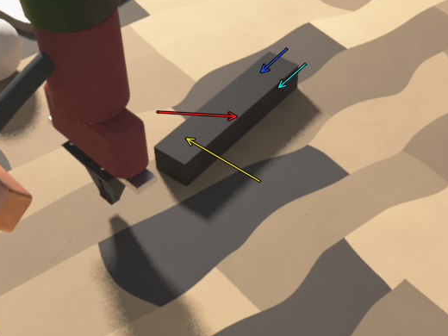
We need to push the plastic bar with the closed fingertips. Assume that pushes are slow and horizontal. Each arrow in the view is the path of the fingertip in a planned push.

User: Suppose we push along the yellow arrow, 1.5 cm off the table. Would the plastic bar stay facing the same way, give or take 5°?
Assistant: No.
